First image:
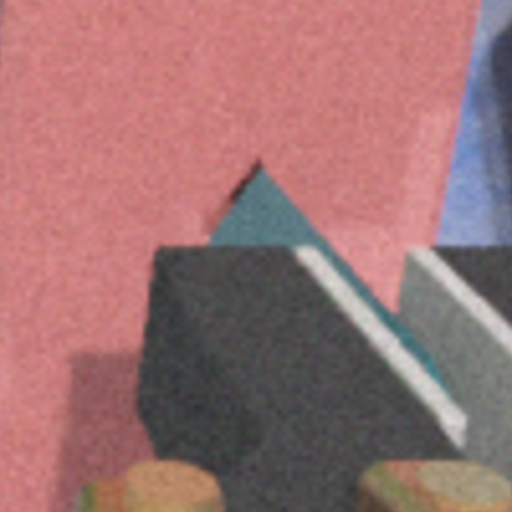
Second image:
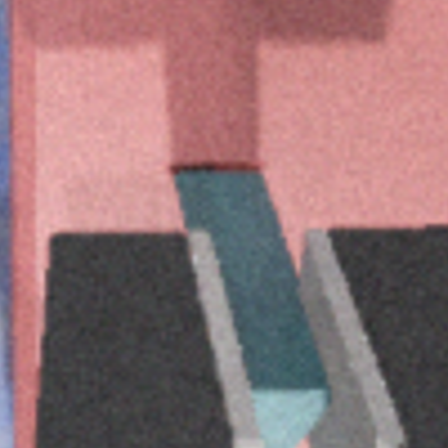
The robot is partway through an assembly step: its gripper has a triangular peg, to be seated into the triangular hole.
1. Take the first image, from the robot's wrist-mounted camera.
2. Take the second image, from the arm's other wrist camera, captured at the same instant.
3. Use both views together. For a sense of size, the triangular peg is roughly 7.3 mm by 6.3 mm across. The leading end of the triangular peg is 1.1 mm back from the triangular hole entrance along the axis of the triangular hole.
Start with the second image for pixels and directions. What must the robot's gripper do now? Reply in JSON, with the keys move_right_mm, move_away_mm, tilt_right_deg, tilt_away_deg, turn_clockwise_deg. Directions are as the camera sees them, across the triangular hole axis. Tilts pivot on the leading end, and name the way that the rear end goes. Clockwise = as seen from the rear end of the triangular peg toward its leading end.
{"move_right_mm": 0.0, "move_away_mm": -0.1, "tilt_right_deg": 0, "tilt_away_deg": 0, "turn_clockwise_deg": 0}
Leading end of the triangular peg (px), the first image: [255, 216]
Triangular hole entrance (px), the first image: [251, 211]
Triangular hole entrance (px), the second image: [214, 190]
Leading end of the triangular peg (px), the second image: [216, 196]
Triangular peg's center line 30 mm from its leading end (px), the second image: [273, 396]
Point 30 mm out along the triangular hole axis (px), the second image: [270, 386]
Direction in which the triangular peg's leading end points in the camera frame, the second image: [0.01, -0.43, 0.90]
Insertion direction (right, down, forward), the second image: [0.01, -0.43, 0.90]
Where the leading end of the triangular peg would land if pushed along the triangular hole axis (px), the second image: [214, 190]
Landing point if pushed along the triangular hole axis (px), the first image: [251, 211]

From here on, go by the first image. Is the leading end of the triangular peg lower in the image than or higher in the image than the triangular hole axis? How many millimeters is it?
Higher, 0.1 mm
